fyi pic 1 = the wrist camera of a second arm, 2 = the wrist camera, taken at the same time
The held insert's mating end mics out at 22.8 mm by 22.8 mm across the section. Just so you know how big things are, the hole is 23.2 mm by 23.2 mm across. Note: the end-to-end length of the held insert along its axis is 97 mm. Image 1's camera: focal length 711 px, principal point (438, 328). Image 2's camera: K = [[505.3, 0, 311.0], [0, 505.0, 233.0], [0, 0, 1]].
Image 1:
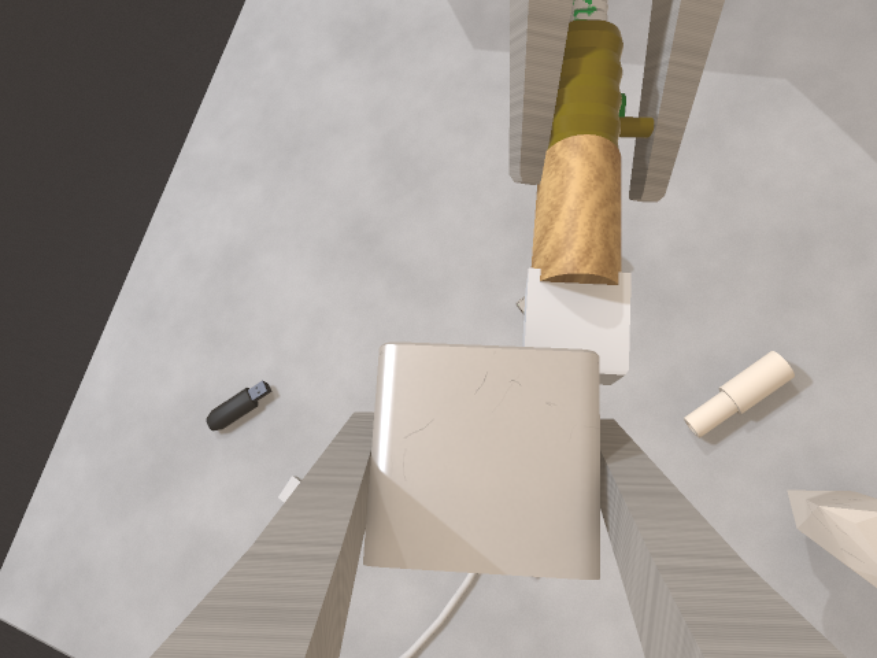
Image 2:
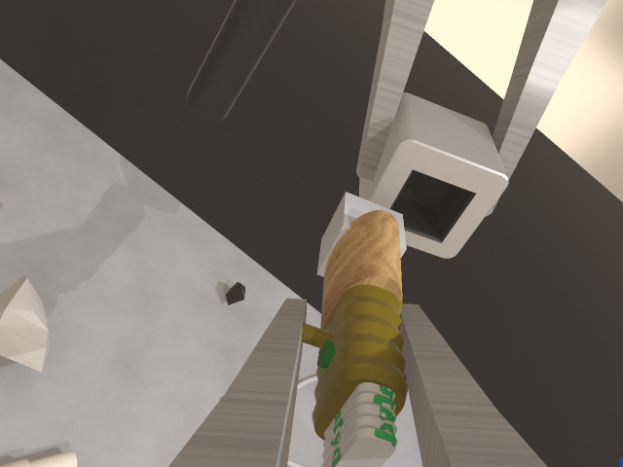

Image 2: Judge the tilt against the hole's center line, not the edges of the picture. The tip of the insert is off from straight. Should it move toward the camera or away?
toward

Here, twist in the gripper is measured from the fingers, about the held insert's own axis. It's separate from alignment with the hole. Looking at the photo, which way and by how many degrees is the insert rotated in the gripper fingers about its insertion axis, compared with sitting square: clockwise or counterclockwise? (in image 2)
clockwise, 21.1°

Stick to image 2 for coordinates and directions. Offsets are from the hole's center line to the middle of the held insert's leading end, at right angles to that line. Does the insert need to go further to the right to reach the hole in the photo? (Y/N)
Y

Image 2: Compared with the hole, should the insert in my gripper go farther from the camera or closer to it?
It should go closer to the camera.

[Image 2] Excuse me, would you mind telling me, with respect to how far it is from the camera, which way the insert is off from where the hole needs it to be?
Too far from the camera

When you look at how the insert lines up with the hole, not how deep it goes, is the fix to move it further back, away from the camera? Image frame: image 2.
No
